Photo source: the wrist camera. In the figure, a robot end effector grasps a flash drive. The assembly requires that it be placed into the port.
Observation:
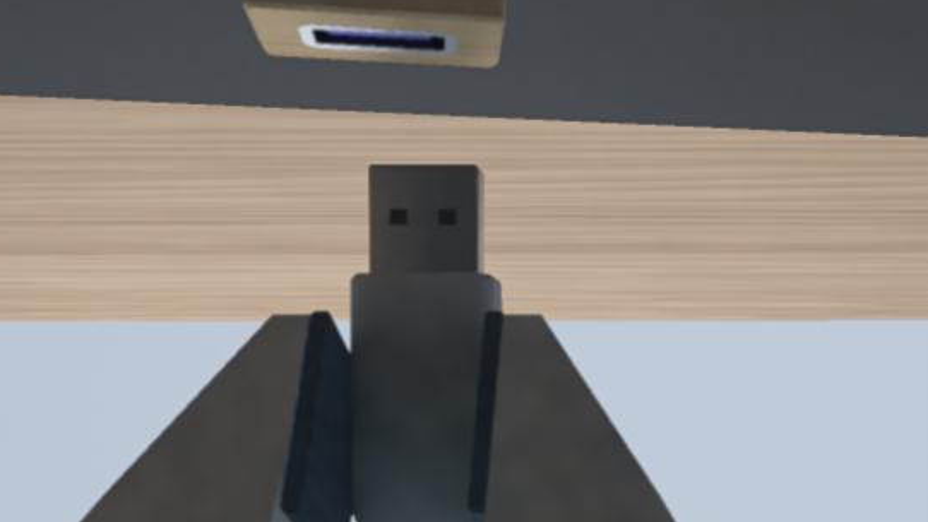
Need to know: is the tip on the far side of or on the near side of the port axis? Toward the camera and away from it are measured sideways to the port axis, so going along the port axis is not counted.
Far side

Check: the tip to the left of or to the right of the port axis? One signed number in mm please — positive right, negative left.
+5

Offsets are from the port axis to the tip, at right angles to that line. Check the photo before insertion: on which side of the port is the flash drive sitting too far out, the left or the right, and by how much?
The right, 5 mm

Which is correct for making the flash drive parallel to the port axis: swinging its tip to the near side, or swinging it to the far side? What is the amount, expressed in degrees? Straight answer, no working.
0°

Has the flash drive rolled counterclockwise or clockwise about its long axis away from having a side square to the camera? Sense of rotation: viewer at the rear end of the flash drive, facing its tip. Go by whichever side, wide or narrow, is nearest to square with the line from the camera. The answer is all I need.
Counterclockwise

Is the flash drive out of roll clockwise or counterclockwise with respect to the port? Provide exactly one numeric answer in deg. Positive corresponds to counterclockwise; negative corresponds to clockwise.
+12
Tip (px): (427, 168)
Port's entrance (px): (379, 39)
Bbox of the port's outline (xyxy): [310, 28, 445, 51]
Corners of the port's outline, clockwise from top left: (310, 28), (445, 36), (445, 51), (315, 43)
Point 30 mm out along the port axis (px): (380, 348)
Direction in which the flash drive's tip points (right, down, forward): [0.00, -1.00, -0.01]
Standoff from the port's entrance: 9 mm
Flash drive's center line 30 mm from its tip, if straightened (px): (427, 439)
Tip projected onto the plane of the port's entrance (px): (427, 84)
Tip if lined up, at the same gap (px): (380, 134)
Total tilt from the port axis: 0°
